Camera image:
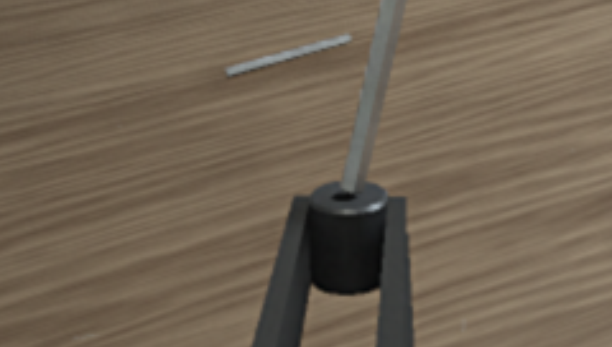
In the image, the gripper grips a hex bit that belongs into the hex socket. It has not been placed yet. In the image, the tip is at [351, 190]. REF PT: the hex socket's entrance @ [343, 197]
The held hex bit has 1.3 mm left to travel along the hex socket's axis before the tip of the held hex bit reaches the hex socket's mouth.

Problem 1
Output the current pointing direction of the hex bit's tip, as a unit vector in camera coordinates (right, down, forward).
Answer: [-0.22, 0.95, 0.20]

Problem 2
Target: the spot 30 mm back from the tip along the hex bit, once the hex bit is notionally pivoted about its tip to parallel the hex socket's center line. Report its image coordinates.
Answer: [348, 25]

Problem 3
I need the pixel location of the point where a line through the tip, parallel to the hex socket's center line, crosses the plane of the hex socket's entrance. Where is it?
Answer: [351, 196]

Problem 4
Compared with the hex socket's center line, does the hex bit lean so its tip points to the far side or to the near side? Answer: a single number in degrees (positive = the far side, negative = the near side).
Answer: -1

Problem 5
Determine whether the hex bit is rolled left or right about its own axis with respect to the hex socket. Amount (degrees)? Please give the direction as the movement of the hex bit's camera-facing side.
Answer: Can't tell exactly from this view: probably between 43° left and 3° right. I'd look again from closer, or from another side.

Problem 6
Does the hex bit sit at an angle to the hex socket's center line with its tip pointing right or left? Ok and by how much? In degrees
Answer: Left, 13°
